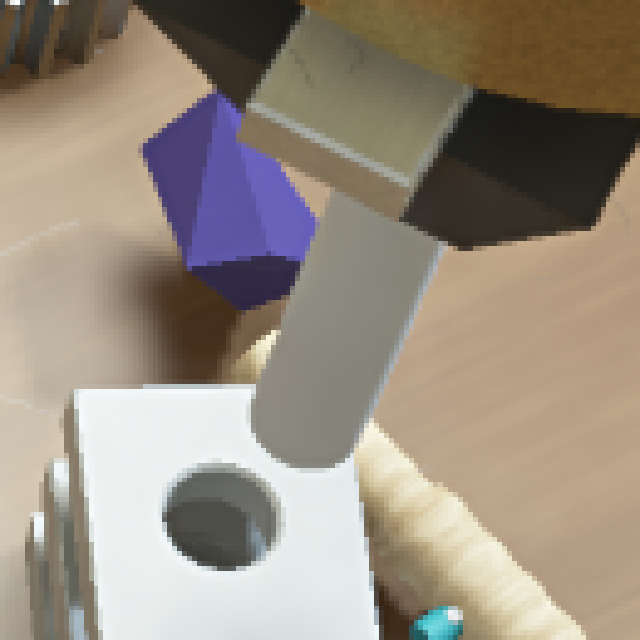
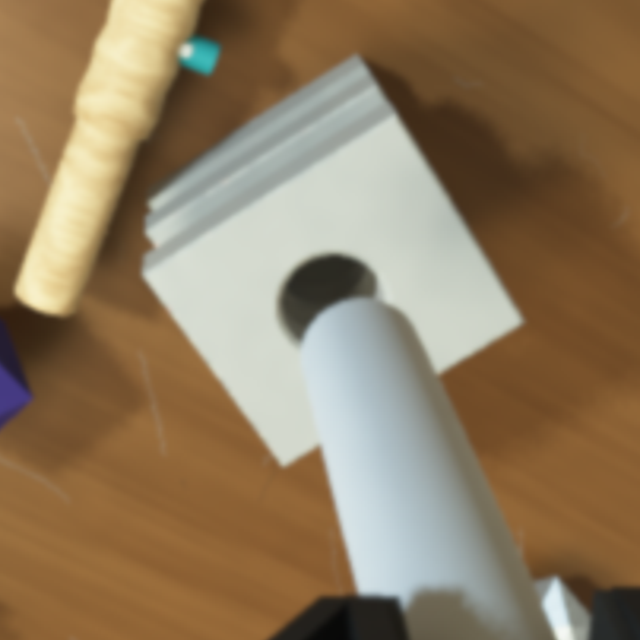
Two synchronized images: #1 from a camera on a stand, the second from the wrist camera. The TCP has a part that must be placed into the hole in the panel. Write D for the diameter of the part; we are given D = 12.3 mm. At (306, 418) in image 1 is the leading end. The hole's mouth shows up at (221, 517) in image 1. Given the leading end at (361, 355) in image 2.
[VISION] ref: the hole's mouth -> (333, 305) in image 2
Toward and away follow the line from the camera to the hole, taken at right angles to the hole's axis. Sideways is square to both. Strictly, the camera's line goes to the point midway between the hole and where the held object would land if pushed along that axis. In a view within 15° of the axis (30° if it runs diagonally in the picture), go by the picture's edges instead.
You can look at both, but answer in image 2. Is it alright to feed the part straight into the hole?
No. Move the part 1 mm to the left and 5 mm away from the viewer. Then slide it straight in.
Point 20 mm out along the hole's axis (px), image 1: (253, 431)
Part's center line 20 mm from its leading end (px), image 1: (343, 328)
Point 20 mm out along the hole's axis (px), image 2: (352, 369)
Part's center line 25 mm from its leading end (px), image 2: (400, 463)
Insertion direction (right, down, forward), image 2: [-0.03, -0.50, 0.87]
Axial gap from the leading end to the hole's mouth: 28 mm
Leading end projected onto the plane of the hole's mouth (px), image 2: (333, 268)
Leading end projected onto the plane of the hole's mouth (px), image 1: (259, 536)
